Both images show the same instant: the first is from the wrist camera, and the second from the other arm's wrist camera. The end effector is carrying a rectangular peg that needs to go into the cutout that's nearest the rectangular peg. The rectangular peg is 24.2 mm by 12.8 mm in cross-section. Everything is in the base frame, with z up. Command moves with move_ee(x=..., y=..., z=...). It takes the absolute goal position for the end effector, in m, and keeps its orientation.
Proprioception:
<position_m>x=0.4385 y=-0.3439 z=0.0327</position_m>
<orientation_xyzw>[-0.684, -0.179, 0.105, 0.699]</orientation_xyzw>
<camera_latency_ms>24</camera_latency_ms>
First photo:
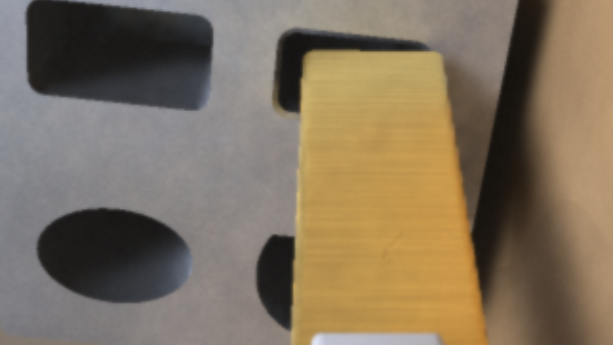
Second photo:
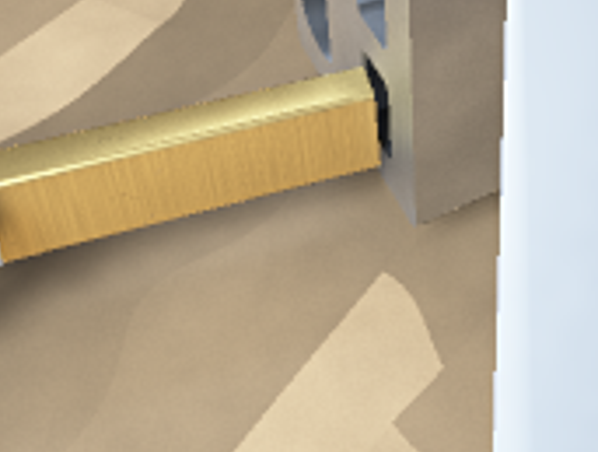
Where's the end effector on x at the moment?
0.4385
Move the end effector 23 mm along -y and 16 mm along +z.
move_ee(x=0.4385, y=-0.3669, z=0.0487)
